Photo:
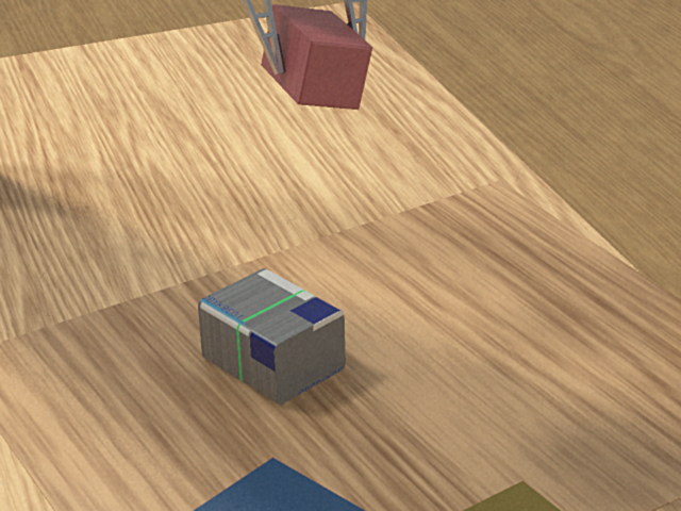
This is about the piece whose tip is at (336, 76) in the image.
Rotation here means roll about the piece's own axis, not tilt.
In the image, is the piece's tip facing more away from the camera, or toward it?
Toward
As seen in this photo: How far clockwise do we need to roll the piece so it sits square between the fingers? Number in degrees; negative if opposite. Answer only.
-15
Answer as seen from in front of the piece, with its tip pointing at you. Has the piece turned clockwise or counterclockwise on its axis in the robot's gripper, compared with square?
Clockwise
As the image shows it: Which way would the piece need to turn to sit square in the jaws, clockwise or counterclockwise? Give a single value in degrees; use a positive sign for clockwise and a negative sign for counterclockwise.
-15
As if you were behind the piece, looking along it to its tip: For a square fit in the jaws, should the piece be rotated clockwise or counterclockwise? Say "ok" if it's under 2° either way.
Clockwise
